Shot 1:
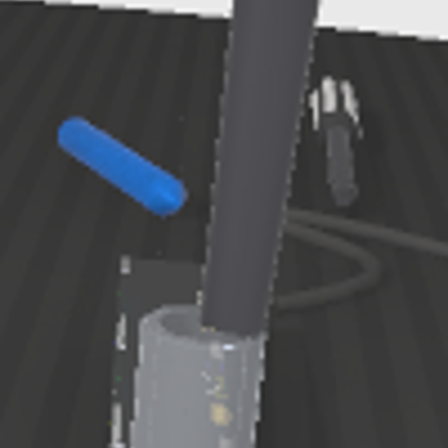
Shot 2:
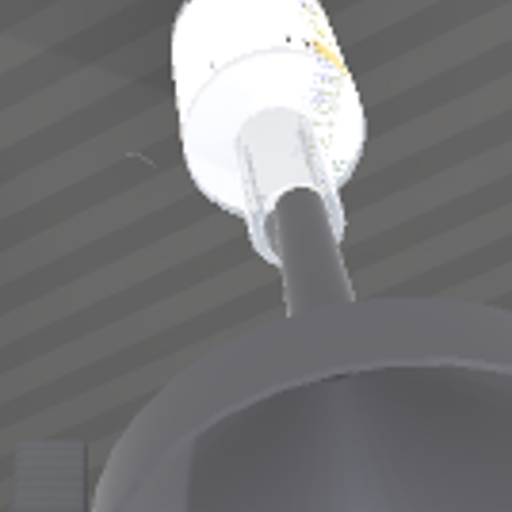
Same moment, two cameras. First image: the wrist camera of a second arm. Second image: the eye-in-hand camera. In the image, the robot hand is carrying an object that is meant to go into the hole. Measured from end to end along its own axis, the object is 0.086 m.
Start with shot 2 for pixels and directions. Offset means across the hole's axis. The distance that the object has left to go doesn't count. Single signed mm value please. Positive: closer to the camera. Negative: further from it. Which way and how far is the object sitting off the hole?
3.6
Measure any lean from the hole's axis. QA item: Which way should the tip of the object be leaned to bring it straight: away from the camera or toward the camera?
The tip should be leaned 2° toward the camera.
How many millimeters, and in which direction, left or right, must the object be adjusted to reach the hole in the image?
1.0 mm, left
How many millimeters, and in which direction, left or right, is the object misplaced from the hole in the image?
1.0 mm, right
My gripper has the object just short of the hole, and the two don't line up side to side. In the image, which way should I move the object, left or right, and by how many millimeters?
Left, 1.0 mm
